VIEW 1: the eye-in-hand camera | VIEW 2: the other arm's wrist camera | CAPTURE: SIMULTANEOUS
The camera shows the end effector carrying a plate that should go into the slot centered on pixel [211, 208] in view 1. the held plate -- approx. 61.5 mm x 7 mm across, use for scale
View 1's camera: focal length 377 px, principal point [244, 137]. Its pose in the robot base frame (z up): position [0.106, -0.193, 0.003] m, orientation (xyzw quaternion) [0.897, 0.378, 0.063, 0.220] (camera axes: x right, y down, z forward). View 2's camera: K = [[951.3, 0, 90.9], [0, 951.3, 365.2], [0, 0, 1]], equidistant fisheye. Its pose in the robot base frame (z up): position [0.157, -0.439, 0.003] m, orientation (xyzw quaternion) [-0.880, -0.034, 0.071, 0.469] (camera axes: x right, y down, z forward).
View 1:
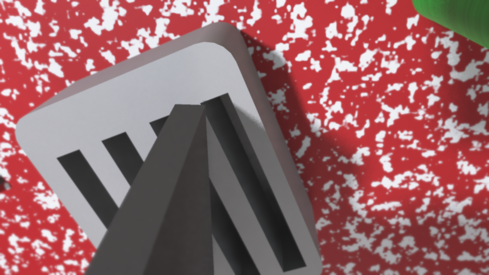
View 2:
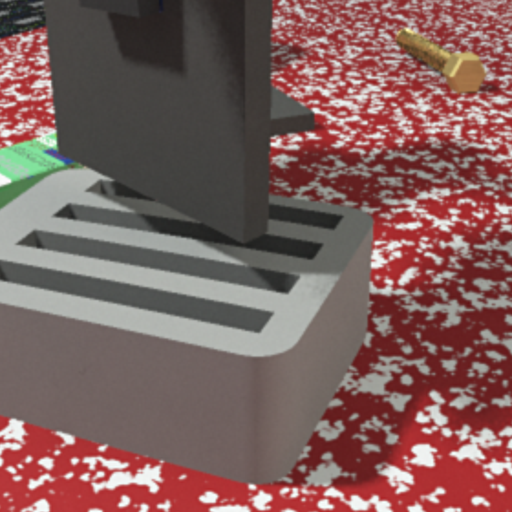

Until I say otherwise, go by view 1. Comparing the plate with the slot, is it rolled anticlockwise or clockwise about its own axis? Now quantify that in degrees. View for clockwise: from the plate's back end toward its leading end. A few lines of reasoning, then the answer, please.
Across its leading end, its midline runs from [185, 208] to [210, 209]
Matched to the slot, that would run from [186, 212] to [209, 205]
So it's rolled about 23° clockwise
Final answer: 23° clockwise
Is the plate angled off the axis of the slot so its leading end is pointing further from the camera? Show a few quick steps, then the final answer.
If it were straight, the plate would be seen about 38° from end-on
It's seen about 41° from end-on
Its back end leans 41 - 38 = 3° further from the camera, so its leading end points nearer to the camera
Final answer: no
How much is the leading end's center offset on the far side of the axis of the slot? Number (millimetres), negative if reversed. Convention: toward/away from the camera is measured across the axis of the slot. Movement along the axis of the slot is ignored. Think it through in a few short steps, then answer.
View 1: leading end at [198, 208], slot at [211, 208]
View 2: leading end at [153, 189], slot at [181, 228]
Let g be the gap along the axis, d the offset away from view 1's camera, and s the offset to the right in view 1
s ≈ -3.6 mm
In view 1 it looks 0.9 mm out along the axis: 0.61 g + 0.79 d + 0.02 s = 0.9
In view 2 it looks 8.9 mm out along the axis: 0.9 g - 0.38 d + 0.2 s = 8.9
Solving: g = 8.5 mm, d = -5.3 mm
Final answer: -5.3
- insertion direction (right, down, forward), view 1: [0.05, -0.44, 0.89]
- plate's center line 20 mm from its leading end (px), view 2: [149, 103]
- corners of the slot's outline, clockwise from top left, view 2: [51, 216], [68, 203], [324, 243], [312, 260]
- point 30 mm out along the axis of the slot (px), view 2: [174, 97]
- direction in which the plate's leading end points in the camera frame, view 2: [0.07, 0.80, 0.59]
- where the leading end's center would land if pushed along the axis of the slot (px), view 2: [155, 223]
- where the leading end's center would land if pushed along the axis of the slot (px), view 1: [202, 191]
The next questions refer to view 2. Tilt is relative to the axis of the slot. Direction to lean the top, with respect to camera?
Away from the camera.
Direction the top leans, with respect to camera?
Toward the camera.
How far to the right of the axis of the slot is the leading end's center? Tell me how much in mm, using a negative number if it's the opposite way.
-5.6
